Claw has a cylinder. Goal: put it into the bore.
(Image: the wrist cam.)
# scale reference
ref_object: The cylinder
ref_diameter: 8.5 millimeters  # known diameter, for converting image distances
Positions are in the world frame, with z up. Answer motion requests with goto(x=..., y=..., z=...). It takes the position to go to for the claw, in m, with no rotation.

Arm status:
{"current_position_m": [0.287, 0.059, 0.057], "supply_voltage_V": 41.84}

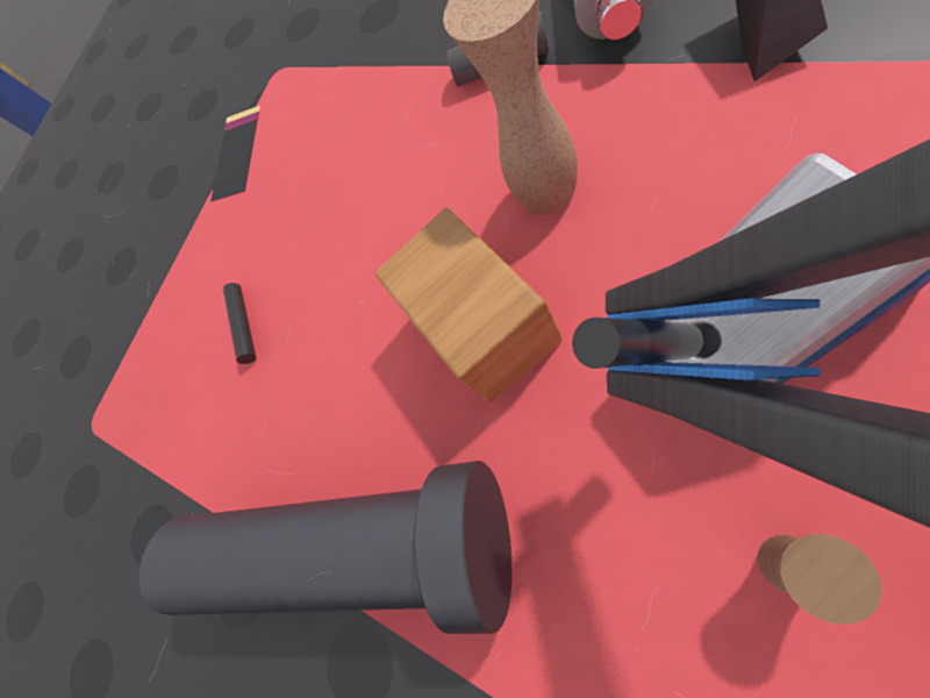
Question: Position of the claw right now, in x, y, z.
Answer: [0.287, 0.059, 0.057]
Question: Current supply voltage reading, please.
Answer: 41.84 V
